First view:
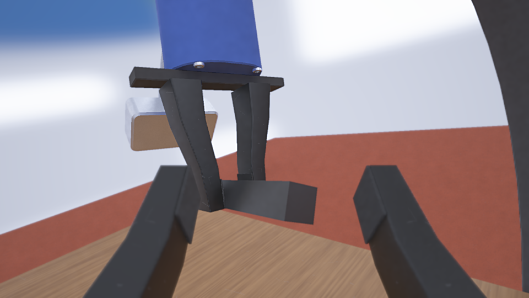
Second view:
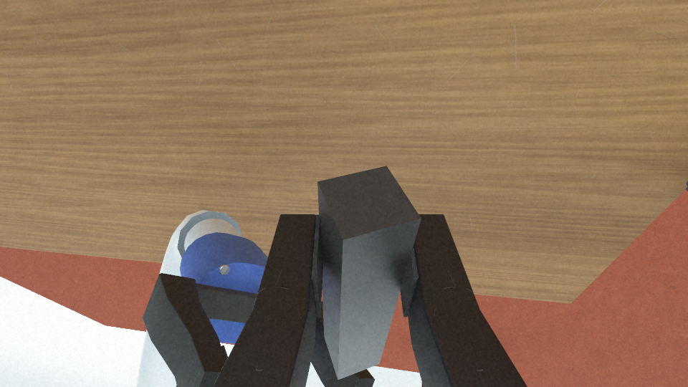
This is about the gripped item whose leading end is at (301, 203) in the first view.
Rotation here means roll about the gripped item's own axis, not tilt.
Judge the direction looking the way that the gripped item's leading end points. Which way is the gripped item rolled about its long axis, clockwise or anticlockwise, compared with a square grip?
anticlockwise
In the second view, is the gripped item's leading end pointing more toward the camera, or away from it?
away
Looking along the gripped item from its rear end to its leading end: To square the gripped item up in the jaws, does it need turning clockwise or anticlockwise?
clockwise
